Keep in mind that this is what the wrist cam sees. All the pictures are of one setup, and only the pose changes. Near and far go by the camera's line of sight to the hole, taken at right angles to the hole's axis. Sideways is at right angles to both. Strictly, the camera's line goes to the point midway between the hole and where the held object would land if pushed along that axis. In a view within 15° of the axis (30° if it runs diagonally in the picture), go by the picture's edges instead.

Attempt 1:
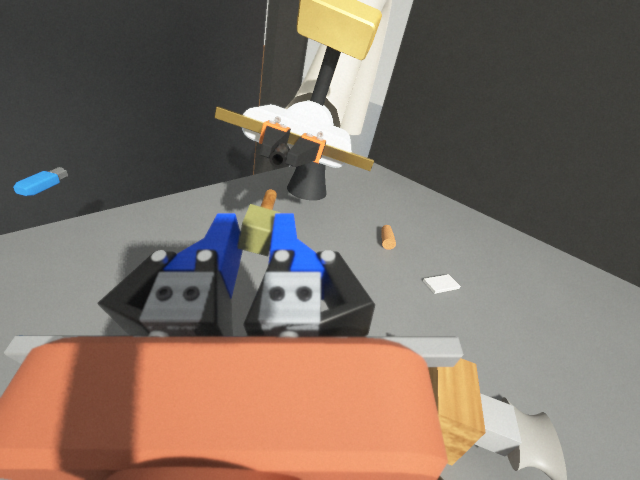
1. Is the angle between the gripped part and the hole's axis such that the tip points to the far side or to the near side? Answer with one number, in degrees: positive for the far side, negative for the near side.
-8
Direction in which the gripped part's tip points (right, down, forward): [0.03, -0.57, 0.82]

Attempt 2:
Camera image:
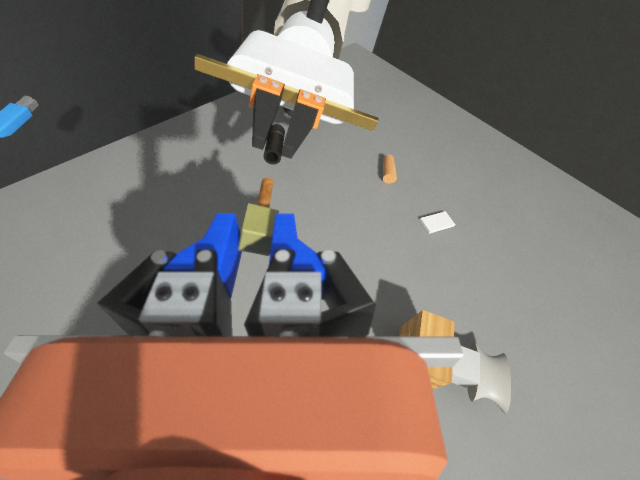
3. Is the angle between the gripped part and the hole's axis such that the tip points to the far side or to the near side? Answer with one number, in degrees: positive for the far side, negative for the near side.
0
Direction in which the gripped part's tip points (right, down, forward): [0.01, -0.74, 0.67]

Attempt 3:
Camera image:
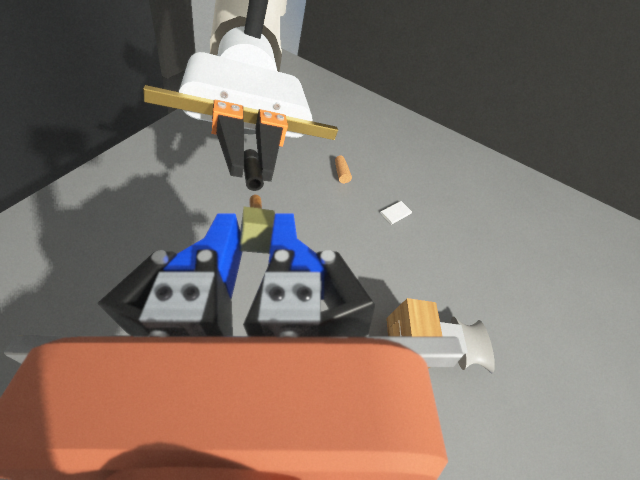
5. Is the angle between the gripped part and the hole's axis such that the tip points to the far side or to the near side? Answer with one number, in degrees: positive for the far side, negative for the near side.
18
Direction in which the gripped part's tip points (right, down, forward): [-0.20, -0.49, 0.85]

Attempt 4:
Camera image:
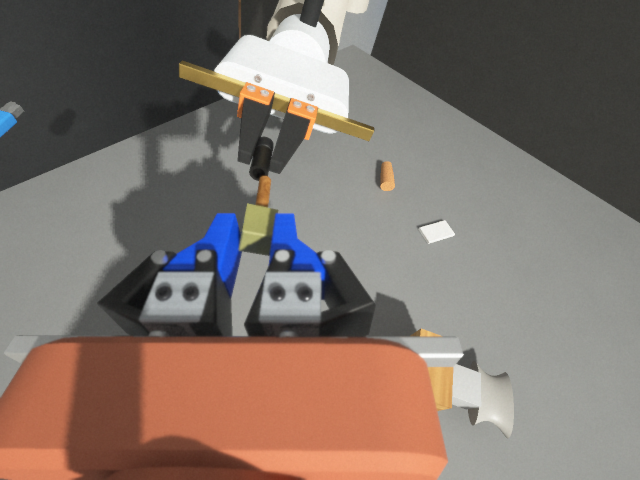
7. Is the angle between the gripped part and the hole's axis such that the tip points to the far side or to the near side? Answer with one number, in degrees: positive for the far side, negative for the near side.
-1
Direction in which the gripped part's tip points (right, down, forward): [-0.02, -0.76, 0.65]

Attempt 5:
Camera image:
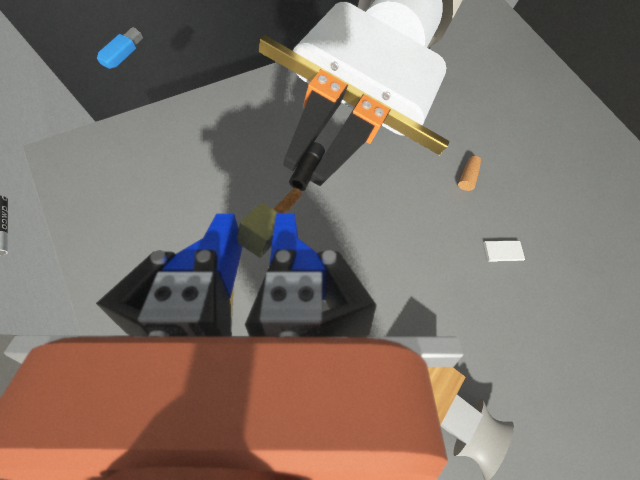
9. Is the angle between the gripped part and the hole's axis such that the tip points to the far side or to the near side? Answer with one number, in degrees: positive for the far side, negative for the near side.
16
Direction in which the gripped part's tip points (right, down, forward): [0.41, -0.57, 0.71]

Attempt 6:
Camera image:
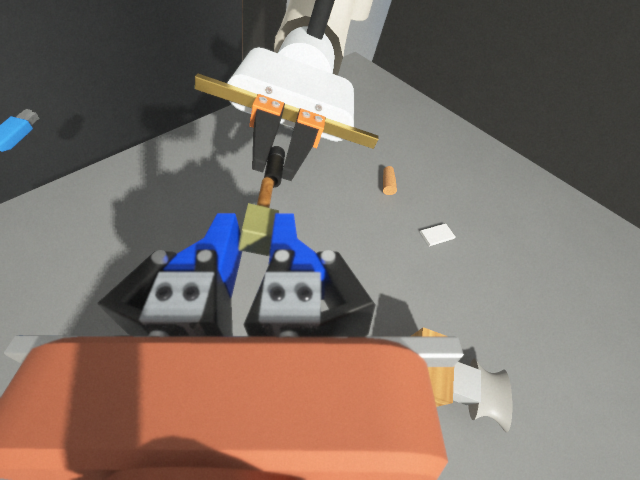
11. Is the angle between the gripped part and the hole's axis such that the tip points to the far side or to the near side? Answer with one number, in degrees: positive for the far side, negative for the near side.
0
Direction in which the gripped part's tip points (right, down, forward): [0.01, -0.73, 0.68]

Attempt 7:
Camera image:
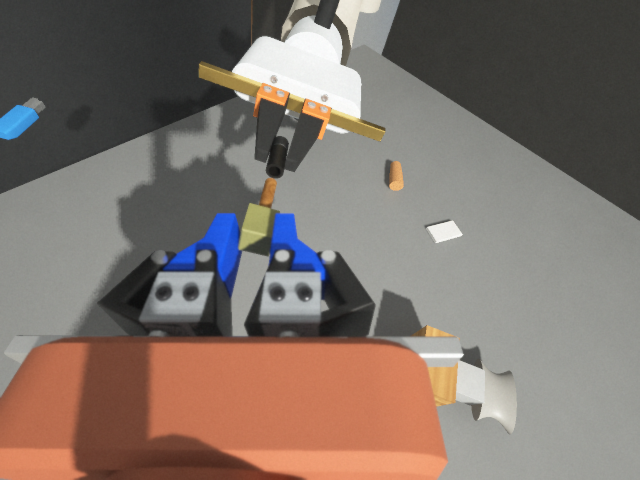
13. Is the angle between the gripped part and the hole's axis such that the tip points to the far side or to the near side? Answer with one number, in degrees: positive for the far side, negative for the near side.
1
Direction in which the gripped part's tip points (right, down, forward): [0.05, -0.73, 0.68]

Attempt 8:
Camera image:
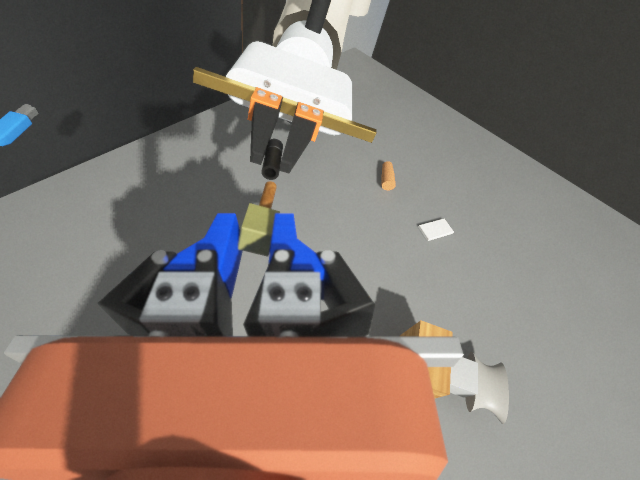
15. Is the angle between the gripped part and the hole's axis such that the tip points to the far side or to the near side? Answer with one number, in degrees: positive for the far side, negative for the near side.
4
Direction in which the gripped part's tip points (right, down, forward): [0.05, -0.68, 0.73]
